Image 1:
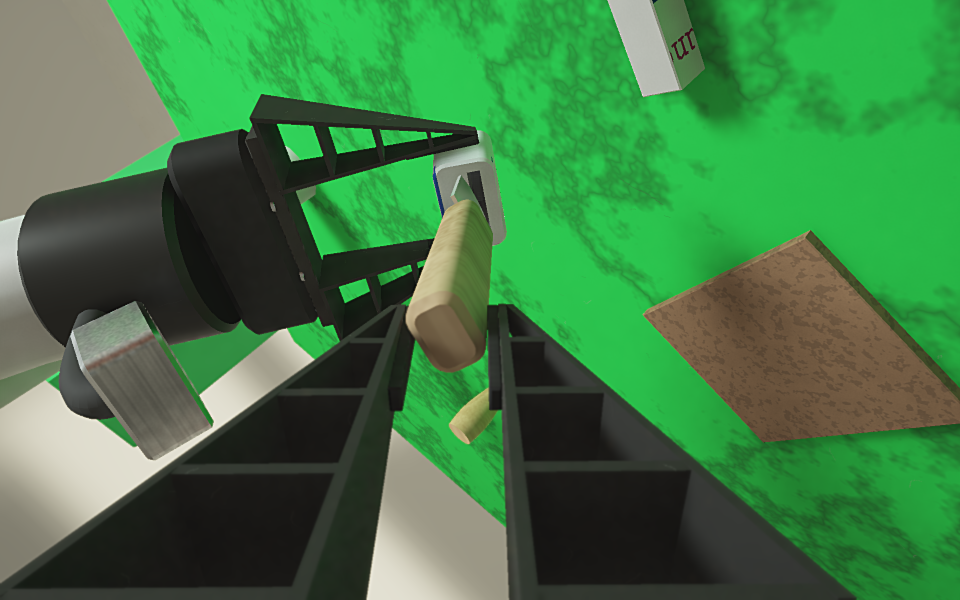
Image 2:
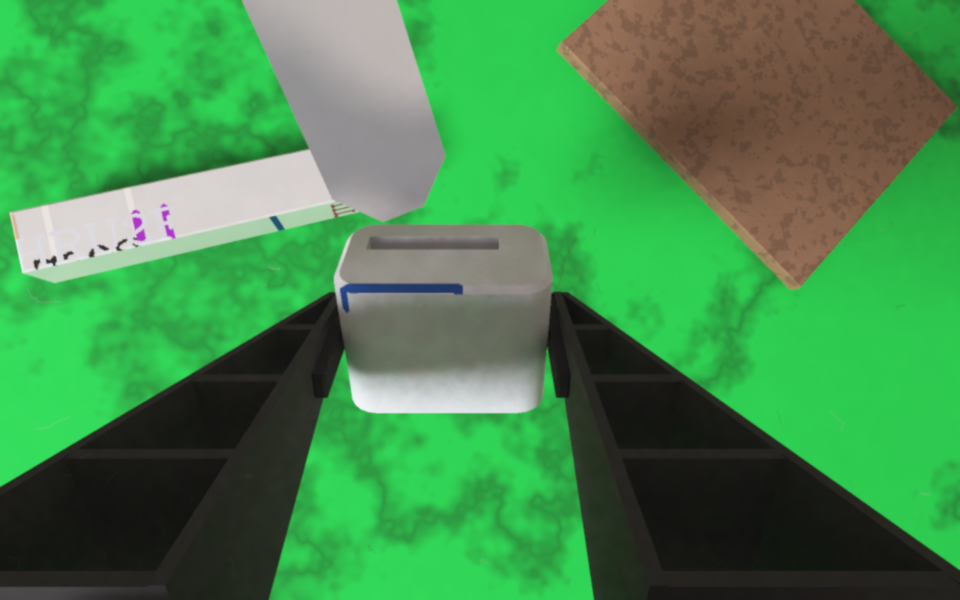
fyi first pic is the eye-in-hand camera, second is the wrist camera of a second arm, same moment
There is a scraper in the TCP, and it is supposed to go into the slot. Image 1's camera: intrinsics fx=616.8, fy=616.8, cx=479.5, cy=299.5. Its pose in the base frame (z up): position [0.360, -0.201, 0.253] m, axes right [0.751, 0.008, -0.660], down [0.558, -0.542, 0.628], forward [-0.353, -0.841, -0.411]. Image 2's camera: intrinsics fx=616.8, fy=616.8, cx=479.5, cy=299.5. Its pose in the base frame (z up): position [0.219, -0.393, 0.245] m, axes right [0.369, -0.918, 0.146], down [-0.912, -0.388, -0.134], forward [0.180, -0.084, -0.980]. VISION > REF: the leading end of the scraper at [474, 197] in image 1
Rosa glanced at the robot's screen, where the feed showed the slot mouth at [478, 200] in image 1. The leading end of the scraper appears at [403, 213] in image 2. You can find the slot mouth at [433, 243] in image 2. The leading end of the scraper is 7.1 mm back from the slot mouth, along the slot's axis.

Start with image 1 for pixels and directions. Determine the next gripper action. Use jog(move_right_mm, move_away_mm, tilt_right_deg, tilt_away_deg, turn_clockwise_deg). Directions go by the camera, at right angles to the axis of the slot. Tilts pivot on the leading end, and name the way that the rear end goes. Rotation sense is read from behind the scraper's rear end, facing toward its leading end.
jog(1.6, 5.3, 4, 14, 18)
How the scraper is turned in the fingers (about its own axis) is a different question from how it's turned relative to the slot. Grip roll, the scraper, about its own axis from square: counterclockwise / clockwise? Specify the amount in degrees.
Counterclockwise, 28°
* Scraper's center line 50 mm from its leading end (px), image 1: [467, 230]
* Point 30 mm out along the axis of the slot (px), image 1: [482, 237]
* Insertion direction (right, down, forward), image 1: [-0.05, -0.58, 0.81]
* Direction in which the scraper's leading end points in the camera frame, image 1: [0.04, -0.37, 0.93]
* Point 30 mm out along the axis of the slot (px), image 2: [426, 89]
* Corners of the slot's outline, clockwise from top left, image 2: [370, 236], [499, 236], [499, 249], [366, 249]
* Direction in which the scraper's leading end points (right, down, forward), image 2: [0.25, 0.77, 0.58]
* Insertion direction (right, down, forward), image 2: [0.00, 0.82, 0.57]
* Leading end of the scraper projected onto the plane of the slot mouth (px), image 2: [405, 245]
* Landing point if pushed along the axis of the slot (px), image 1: [473, 189]
